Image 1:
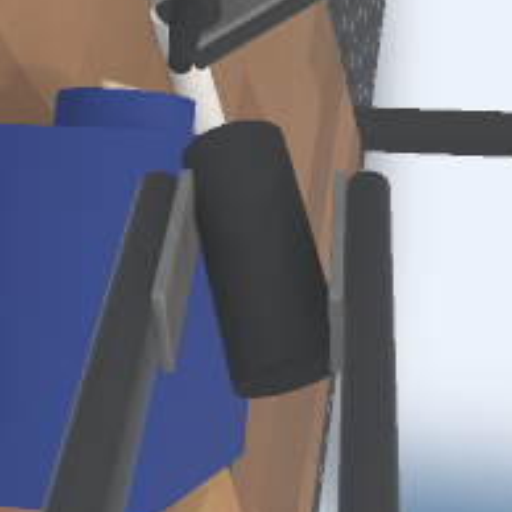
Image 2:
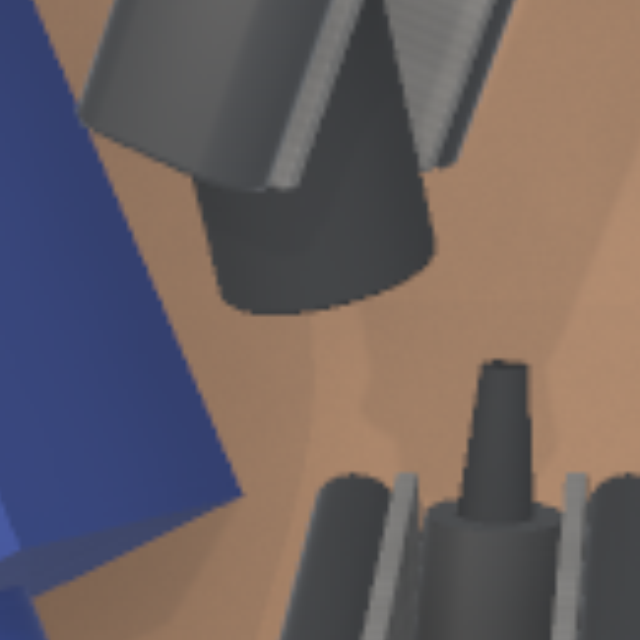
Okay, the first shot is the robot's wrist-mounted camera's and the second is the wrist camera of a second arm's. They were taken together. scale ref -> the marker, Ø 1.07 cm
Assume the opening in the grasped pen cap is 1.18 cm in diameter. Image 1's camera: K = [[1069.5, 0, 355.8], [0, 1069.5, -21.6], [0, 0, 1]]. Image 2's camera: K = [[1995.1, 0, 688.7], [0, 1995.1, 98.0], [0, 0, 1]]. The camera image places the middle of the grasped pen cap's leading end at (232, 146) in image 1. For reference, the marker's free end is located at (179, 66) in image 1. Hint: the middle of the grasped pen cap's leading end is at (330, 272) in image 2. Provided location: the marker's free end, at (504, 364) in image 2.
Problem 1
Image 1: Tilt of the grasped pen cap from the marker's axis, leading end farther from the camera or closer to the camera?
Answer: Closer
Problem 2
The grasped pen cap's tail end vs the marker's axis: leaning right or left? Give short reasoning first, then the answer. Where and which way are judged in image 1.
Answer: Leading end at (232, 146)
30 mm back along its center line: (287, 357)
If it were straight, that would be at (210, 354)
The difference has a component of 77.8 px right
At about 8.26 px/mm, that's 77.8 / 8.26 = 9.4 mm
Its tail end leans asin(9.4 / 30) = 18° that way, so its leading end points left
So: Right
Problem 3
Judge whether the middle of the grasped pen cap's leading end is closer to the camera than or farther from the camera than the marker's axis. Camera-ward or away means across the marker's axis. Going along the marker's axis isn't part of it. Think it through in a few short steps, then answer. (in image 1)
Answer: Image 1: leading end at (232, 146), marker at (179, 66)
Image 2: leading end at (330, 272), marker at (504, 364)
Let g be the gap along the axis, d the offset away from image 1's camera, and s the offset to the right in image 1
s ≈ 8.5 mm
In image 1 it looks 10.0 mm out along the axis: 0.78 g + 0.63 d - 0.02 s = 10.0
In image 2 it looks -11.9 mm across the axis (right is positive): -0.85 d - 0.52 s = -11.9
Solving: g = 5.9 mm, d = 8.8 mm
So: Farther
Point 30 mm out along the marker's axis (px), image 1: (148, 265)
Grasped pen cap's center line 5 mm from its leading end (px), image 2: (314, 202)
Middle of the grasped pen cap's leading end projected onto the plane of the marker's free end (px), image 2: (325, 362)
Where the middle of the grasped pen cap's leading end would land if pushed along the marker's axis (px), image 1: (236, 111)
